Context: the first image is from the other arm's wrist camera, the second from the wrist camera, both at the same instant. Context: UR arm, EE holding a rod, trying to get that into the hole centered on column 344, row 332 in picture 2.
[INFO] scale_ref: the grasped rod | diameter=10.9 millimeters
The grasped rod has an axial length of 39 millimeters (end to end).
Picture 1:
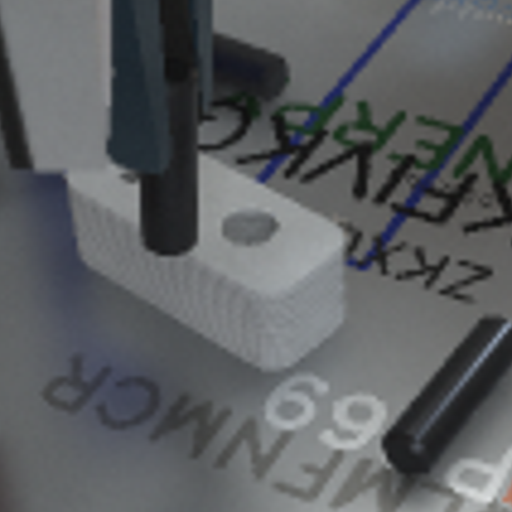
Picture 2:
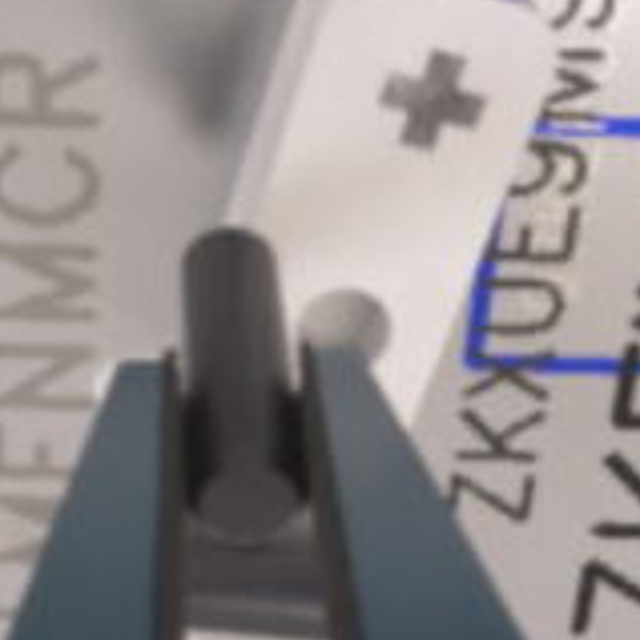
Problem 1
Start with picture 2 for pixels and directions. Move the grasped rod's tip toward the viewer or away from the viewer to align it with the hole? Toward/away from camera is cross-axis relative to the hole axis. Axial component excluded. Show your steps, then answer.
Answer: Picture 2: leading end at (228, 263), hole at (344, 332)
Picture 1: leading end at (169, 242), hole at (248, 225)
Let g be the gap along the axis, d the offset away from picture 2's camera, and s the offset to the right in picture 2
s ≈ -11.7 mm
In picture 2 it looks -9.9 mm out along the axis: 0.51 g + 0.86 d + 0.06 s = -9.9
In picture 1 it looks -2.4 mm out along the axis: 0.78 g - 0.22 d + 0.59 s = -2.4
Solving: g = 2.4 mm, d = -12.1 mm
Answer: Away

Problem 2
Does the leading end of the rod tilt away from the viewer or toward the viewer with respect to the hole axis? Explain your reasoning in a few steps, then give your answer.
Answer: If it were straight, the rod would be seen about 27° from end-on
It's seen about 32° from end-on
Its back end leans 32 - 27 = 5° away from the viewer, so its leading end points toward the viewer
Answer: Toward
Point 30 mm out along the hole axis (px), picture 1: (240, 97)
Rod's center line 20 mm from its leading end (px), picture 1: (168, 159)
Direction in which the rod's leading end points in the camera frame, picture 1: [-0.07, 0.65, 0.76]
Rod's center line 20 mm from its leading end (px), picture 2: (237, 371)
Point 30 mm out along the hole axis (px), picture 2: (378, 491)
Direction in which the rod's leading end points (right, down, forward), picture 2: [-0.01, -0.49, 0.87]
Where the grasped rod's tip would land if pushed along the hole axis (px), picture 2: (227, 253)
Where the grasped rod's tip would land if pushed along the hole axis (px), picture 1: (171, 252)
